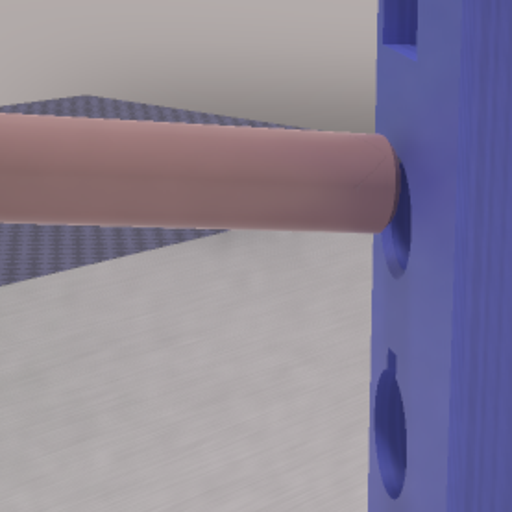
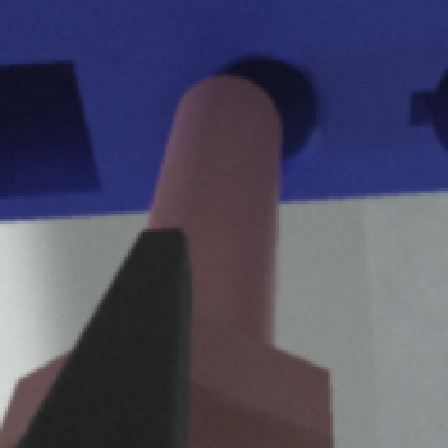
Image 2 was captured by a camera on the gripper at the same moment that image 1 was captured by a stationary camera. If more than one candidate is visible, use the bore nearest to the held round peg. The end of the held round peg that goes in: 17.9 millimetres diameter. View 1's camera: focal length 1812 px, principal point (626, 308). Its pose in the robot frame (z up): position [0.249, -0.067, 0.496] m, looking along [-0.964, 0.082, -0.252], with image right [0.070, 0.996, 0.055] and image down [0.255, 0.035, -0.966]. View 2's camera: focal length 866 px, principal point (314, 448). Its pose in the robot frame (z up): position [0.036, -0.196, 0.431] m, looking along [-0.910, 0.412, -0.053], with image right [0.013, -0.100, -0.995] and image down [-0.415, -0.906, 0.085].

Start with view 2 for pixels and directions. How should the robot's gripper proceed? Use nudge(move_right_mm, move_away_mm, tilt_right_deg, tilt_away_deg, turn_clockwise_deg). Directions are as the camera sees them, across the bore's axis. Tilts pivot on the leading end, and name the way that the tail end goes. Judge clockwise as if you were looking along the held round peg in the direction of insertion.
nudge(6.0, 0.1, 4, 6, 0)
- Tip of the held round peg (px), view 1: (385, 184)
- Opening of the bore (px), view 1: (395, 216)
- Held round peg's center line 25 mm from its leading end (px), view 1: (249, 178)
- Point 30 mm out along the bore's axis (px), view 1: (228, 220)
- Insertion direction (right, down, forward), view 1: [0.93, -0.04, 0.37]
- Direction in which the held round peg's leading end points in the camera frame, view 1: [0.88, 0.01, 0.47]
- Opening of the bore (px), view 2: (263, 118)
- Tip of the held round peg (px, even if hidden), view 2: (228, 126)
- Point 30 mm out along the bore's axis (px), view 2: (275, 216)
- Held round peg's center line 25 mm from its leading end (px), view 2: (219, 193)
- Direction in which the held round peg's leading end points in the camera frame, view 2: [-0.02, -0.67, 0.74]
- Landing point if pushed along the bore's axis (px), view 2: (228, 120)
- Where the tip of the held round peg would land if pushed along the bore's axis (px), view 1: (396, 184)
